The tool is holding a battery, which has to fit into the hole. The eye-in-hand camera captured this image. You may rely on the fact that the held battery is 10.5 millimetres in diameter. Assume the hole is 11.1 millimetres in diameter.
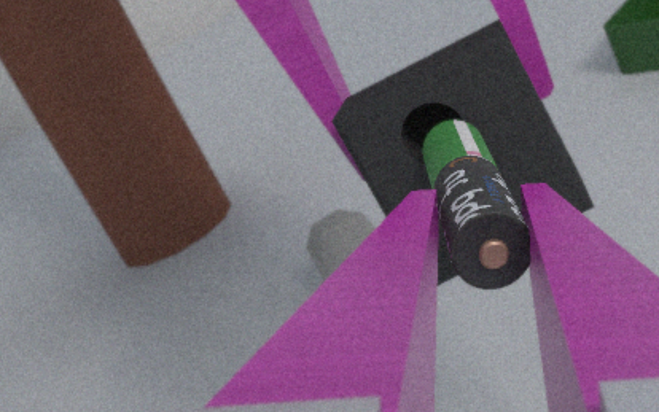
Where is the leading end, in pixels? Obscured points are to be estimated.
(453, 149)

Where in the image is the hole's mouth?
(433, 134)

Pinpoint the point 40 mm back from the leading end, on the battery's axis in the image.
(488, 239)

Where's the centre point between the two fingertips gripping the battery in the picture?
(479, 200)

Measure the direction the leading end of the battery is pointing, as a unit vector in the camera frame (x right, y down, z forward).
[-0.16, -0.21, 0.96]

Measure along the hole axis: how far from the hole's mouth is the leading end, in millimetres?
Unclear from nearly end-on: probably 0 to 15 mm. A look from the side would settle it.

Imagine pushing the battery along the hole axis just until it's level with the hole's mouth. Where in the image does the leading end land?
(453, 146)

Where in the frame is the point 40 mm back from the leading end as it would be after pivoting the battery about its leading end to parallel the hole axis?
(450, 227)

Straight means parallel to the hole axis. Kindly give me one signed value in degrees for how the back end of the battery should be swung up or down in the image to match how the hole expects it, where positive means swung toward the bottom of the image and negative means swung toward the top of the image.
-3°

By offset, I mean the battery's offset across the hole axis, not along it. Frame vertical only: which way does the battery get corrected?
Toward the top

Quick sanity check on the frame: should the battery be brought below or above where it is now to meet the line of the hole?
Above

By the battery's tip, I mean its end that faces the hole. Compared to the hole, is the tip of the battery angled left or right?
Left.

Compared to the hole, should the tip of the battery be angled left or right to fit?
Right.
